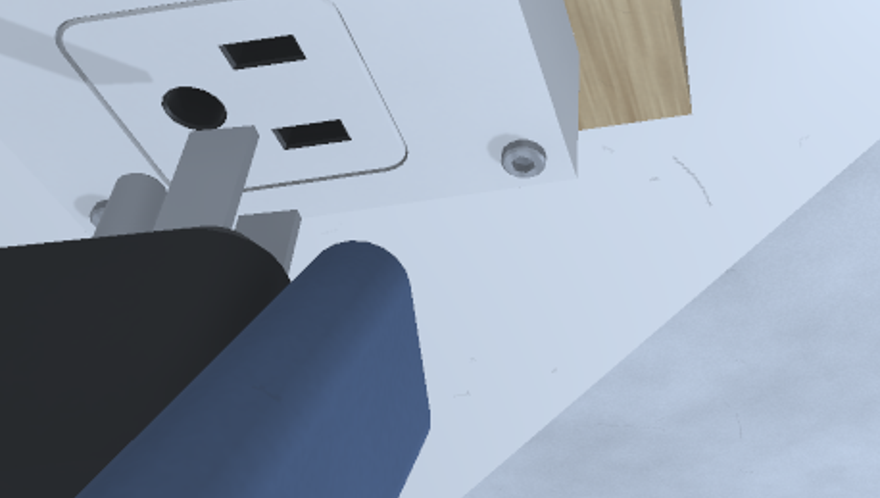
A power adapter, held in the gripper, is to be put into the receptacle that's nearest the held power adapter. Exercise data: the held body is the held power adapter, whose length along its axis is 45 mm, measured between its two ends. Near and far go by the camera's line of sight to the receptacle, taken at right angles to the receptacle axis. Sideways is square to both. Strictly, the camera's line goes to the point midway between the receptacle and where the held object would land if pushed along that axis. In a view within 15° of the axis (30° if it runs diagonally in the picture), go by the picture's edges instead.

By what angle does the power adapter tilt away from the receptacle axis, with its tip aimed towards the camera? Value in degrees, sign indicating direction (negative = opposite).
-1

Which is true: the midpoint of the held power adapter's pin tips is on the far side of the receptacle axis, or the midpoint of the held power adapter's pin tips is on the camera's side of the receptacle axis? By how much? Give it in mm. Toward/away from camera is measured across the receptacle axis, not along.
far side, 1 mm

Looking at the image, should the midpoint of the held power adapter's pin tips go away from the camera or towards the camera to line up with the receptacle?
towards

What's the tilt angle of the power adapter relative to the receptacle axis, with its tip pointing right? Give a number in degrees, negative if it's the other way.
-1

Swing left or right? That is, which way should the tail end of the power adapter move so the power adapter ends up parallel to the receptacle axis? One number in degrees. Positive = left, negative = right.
1

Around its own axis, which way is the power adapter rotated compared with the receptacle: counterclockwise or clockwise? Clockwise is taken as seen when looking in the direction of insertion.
clockwise
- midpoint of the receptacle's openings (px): (244, 101)
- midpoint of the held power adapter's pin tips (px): (200, 179)
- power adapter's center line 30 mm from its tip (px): (112, 432)
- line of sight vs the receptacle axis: 45 deg
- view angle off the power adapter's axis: 48 deg
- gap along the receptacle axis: 12 mm
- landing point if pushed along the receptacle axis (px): (229, 102)
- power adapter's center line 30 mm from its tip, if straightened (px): (100, 434)
